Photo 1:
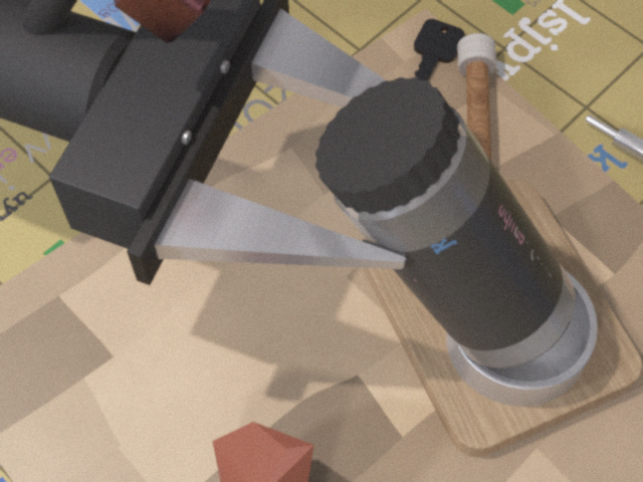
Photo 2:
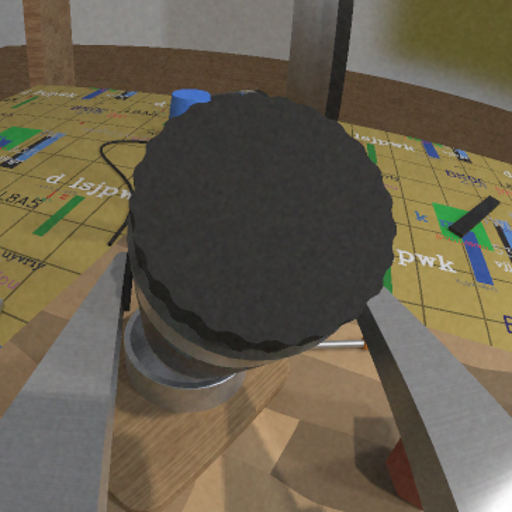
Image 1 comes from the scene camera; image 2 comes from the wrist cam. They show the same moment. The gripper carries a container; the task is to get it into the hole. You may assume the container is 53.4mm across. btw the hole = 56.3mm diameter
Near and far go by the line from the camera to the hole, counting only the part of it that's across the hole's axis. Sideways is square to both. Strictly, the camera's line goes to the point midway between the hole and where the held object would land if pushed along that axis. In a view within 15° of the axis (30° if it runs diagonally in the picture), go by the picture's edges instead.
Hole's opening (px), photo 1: (524, 320)
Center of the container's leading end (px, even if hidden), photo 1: (515, 313)
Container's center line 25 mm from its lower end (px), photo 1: (491, 281)
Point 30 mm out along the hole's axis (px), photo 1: (536, 289)
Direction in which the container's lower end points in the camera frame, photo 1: [0.50, 0.55, 0.66]
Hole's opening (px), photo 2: (188, 335)
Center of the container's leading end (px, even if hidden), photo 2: (202, 321)
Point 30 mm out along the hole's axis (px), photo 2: (190, 290)
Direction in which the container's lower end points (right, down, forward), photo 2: [-0.02, 0.42, 0.91]
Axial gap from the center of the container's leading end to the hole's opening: 14 mm
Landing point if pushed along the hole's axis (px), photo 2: (200, 341)
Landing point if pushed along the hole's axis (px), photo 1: (510, 327)

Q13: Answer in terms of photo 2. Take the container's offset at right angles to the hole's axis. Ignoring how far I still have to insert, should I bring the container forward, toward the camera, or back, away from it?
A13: I should bring it back.

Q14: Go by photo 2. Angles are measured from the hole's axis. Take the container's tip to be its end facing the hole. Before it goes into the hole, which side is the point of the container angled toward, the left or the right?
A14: It's angled toward the left.

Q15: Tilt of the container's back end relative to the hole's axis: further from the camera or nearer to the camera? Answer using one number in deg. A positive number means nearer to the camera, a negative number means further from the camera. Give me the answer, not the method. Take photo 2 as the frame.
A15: 32.1

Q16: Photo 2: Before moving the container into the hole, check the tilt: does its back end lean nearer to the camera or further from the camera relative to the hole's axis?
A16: Nearer

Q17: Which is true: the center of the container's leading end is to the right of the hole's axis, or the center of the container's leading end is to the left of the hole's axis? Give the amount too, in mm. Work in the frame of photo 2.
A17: 6 mm right

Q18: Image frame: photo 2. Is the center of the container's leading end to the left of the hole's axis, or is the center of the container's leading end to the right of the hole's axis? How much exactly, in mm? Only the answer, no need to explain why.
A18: 6 mm right

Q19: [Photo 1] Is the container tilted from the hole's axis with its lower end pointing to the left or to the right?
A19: Right

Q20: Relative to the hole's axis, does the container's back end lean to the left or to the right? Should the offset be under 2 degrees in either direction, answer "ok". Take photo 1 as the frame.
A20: Left
